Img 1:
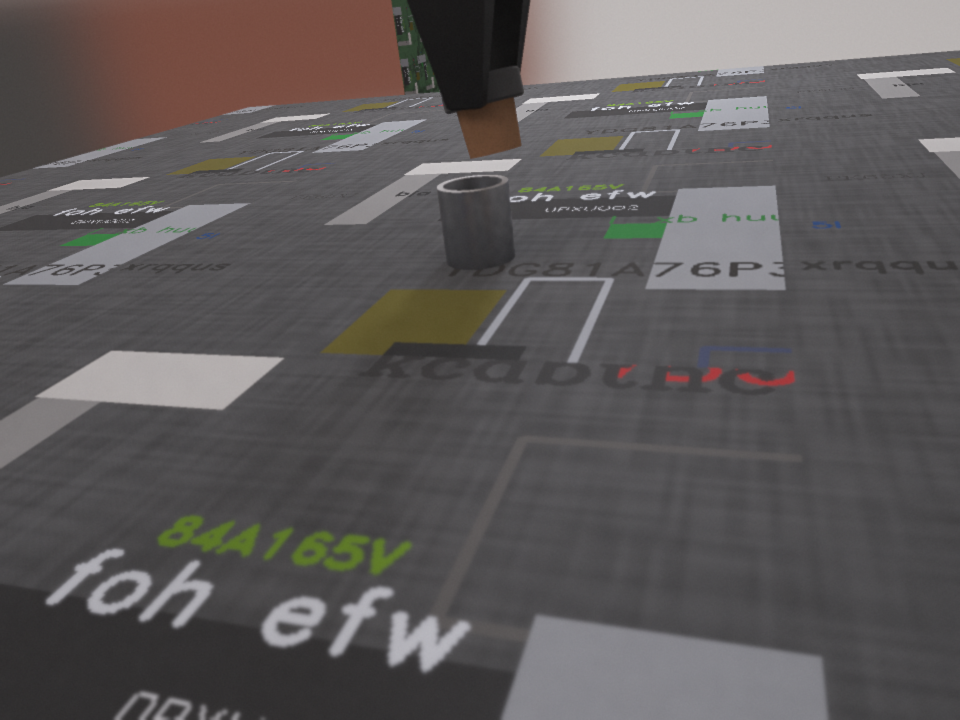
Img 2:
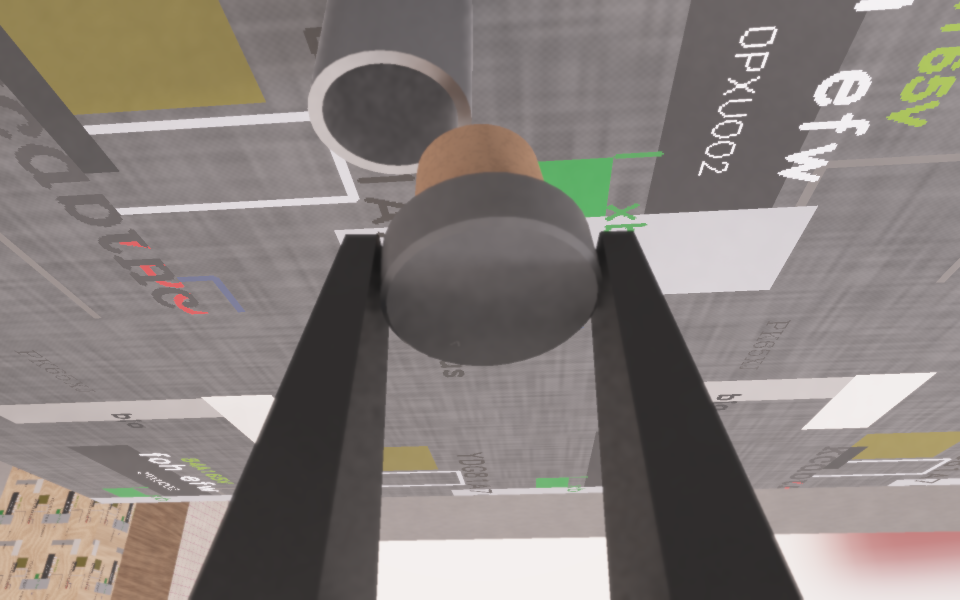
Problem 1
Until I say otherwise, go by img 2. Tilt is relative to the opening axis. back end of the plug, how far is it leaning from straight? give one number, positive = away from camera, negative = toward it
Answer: -10°
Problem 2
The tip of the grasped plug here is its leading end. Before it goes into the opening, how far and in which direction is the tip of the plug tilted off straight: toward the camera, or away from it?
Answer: 10° away from the camera
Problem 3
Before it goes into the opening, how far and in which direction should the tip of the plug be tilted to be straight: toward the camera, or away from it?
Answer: 10° toward the camera
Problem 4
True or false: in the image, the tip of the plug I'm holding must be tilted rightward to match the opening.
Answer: True
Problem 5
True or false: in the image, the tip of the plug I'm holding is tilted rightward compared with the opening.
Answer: False
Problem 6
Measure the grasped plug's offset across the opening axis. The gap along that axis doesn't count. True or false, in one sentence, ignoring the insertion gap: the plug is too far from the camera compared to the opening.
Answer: True, it is too far from the camera.
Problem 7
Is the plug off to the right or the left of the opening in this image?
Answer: The right
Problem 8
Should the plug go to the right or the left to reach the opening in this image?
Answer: The left
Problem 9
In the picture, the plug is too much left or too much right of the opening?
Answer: Too much right
